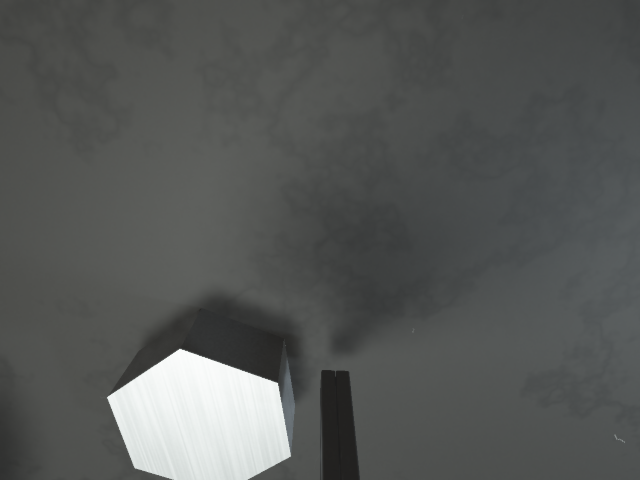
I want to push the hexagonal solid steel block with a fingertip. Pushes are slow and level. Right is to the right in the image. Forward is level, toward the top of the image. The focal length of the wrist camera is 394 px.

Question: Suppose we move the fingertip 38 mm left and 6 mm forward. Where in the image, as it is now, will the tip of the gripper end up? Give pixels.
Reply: [231, 367]

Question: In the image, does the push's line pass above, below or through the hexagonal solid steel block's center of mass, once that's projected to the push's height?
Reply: Above it

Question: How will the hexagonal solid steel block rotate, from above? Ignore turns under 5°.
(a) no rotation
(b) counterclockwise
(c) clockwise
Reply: b
